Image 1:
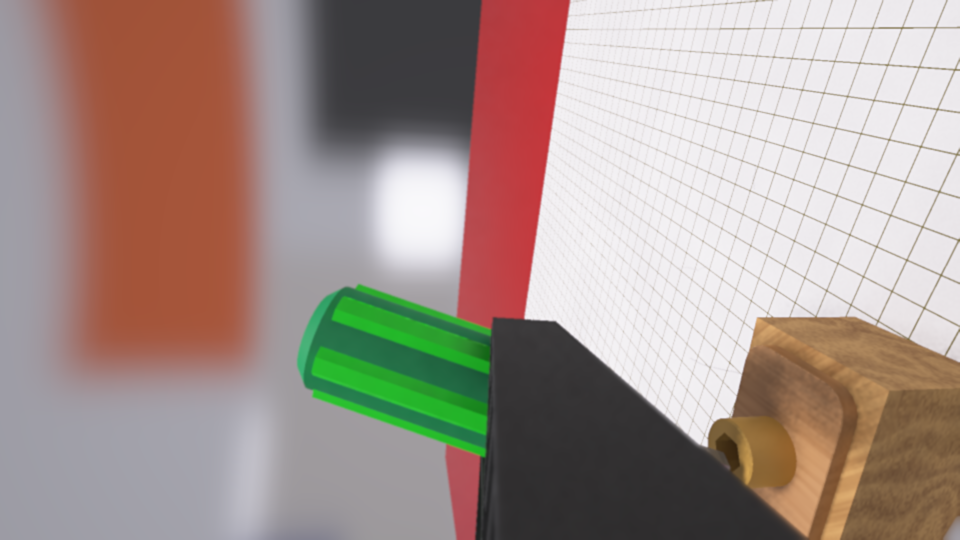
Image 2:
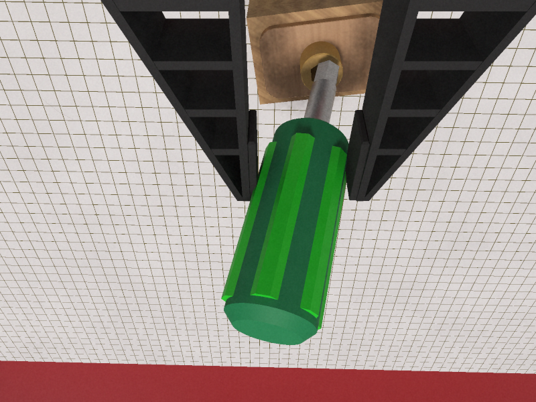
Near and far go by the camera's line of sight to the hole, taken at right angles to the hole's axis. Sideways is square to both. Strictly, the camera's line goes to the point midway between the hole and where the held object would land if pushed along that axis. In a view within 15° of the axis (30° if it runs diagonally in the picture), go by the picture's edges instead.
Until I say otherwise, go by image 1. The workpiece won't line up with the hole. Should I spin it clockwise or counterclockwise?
Spin it 7° counterclockwise.
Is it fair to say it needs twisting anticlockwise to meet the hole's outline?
Yes
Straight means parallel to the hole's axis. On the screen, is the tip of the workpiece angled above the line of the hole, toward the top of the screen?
No
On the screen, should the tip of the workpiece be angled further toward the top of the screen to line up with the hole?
Yes
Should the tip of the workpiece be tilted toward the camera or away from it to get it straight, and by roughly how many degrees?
Away from the camera, 3°
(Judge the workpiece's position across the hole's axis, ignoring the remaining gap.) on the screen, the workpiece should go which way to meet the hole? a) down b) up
b
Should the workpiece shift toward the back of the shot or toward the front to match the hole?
Toward the back
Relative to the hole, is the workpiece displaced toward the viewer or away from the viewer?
Toward the viewer
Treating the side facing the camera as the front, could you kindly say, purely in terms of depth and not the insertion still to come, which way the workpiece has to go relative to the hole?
Toward the back
